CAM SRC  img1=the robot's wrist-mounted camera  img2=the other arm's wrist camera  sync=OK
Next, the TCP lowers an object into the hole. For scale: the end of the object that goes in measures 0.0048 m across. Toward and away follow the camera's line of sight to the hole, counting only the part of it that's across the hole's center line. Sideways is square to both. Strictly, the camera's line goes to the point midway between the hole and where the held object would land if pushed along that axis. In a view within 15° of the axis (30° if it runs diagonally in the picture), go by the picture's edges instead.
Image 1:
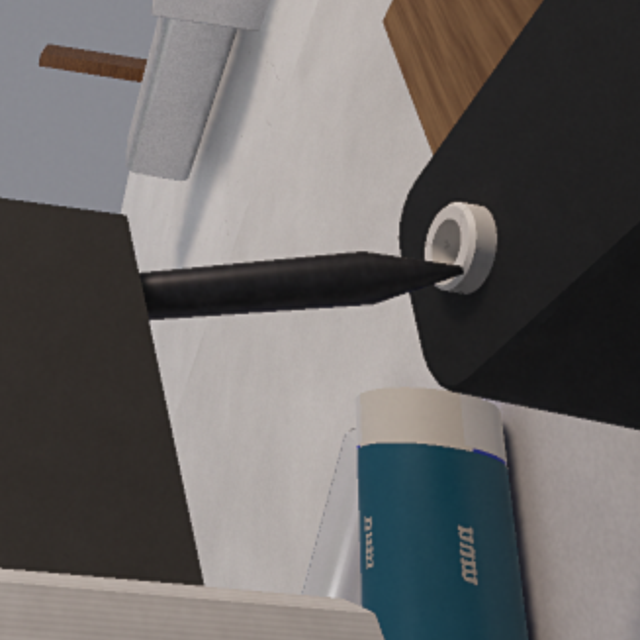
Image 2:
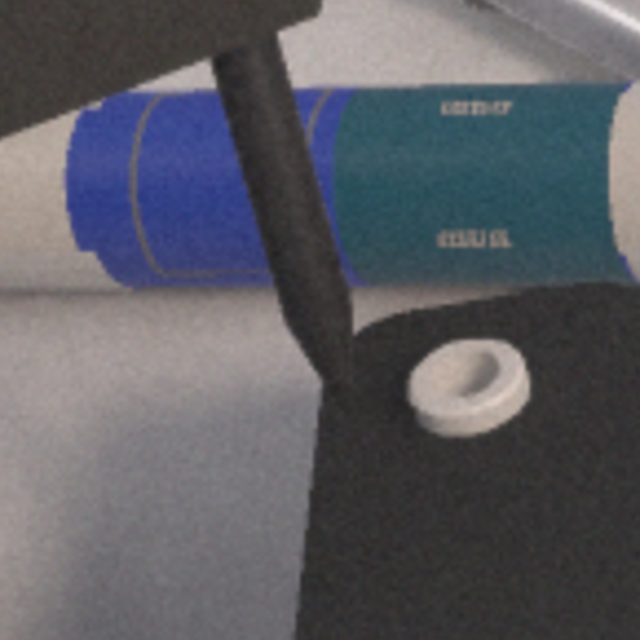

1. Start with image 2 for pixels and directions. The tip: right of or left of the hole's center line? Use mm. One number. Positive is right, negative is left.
-8.8
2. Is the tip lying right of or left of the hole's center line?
left
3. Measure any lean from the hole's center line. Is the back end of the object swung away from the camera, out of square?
Yes
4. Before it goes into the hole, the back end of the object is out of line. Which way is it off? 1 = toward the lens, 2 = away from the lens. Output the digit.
2
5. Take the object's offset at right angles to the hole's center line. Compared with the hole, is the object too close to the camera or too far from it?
Too close
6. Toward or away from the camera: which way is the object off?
Toward the camera
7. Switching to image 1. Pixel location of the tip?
(462, 270)
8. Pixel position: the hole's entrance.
(445, 245)
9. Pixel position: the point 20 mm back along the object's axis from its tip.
(220, 290)
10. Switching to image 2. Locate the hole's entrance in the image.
(464, 373)
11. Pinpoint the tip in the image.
(346, 411)
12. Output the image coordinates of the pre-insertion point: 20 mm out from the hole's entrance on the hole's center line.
(393, 155)
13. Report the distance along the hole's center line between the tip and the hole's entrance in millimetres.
2.8 mm
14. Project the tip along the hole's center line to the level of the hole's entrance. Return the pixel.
(356, 439)
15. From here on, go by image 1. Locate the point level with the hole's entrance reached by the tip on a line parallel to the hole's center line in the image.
(496, 276)
